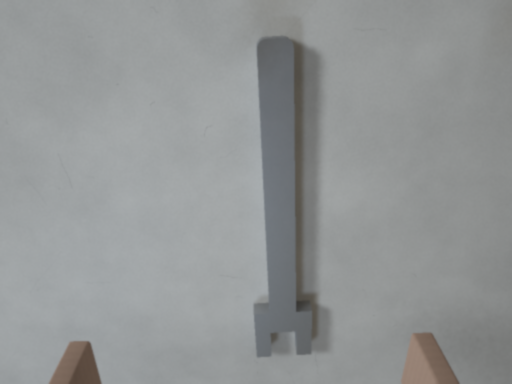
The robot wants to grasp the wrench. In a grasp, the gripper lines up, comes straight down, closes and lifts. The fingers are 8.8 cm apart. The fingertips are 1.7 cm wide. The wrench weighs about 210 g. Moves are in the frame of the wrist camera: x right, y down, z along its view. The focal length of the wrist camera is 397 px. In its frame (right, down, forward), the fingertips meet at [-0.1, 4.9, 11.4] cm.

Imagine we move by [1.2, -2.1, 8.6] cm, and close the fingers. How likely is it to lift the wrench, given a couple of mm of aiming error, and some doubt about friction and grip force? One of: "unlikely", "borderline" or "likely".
unlikely

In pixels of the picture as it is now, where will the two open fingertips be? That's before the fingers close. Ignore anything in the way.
[190, 248] and [365, 244]

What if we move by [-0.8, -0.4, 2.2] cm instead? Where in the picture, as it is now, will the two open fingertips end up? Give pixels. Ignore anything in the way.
[100, 324] and [357, 318]

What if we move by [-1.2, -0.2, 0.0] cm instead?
[54, 360] and [362, 352]
